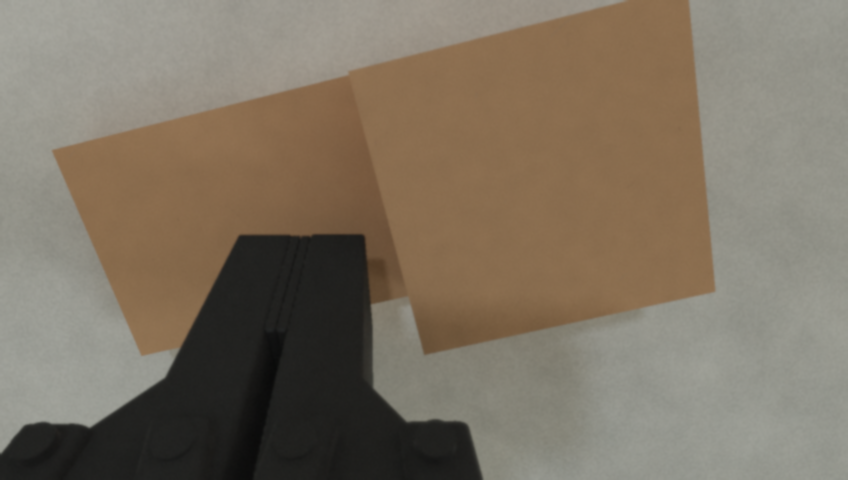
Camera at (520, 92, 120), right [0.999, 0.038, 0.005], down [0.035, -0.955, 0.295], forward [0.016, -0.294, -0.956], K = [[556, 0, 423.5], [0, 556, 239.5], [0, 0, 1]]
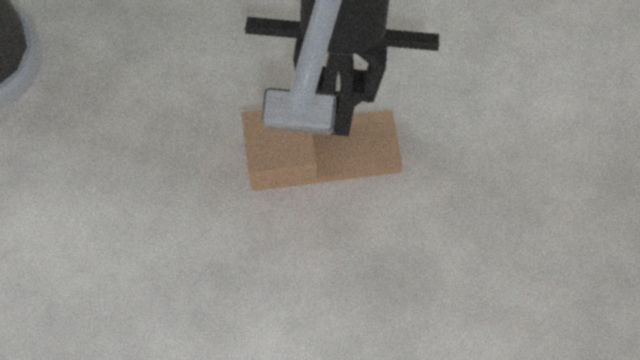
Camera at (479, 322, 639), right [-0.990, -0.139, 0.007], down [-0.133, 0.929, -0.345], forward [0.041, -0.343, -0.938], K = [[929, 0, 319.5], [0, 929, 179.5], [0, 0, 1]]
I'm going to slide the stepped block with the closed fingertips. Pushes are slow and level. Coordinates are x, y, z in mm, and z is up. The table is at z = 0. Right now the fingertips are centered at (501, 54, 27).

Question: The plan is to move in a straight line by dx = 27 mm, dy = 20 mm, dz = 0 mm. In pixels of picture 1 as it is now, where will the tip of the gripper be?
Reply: (467, 180)

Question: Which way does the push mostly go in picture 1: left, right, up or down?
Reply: right

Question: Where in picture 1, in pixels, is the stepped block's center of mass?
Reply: (434, 182)

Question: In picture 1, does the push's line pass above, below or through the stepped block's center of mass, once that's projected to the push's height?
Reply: Through it

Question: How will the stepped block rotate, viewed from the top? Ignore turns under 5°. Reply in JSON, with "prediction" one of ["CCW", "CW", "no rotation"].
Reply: {"prediction": "no rotation"}

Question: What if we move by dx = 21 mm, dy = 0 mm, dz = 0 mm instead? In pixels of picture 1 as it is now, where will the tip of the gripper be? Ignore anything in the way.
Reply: (425, 289)
